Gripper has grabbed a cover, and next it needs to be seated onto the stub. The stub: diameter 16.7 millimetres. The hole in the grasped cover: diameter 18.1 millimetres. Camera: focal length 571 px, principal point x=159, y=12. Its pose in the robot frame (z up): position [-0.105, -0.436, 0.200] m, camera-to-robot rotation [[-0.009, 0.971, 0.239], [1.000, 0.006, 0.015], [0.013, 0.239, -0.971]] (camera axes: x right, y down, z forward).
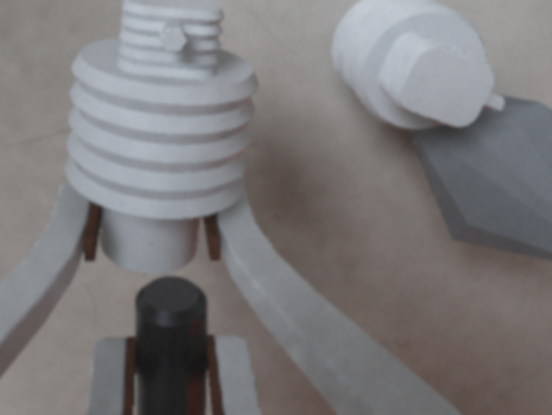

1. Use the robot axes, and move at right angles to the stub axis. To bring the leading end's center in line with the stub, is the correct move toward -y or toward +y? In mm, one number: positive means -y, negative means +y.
-5
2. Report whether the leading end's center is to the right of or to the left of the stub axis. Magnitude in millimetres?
5 mm left
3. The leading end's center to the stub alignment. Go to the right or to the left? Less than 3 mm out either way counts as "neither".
right
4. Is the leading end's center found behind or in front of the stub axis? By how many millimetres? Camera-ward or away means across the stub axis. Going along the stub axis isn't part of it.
1 mm in front
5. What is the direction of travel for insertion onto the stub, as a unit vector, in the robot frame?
[1.00, 0.01, 0.08]
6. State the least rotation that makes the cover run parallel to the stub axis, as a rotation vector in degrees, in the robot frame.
[0, -2, 5]
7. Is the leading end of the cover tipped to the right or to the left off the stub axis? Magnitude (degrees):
5 degrees left
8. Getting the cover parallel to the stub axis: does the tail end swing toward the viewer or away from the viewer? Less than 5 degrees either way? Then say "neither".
neither
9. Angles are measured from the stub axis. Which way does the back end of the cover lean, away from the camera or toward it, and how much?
Toward the camera, 2 degrees.
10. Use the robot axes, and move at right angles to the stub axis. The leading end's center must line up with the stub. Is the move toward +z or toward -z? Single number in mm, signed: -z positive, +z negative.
1
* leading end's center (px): x=148, y=243
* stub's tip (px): x=171, y=292
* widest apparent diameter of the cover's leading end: 97 px
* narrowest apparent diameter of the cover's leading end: 57 px
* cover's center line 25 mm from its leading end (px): x=158, y=139
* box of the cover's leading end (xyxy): [99, 217, 196, 275]
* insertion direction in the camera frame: [0.00, 0.99, 0.16]
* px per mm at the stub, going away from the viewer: 2.8
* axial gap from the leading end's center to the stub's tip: 13 mm
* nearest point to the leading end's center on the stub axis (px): x=171, y=241
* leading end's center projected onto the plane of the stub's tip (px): x=148, y=296
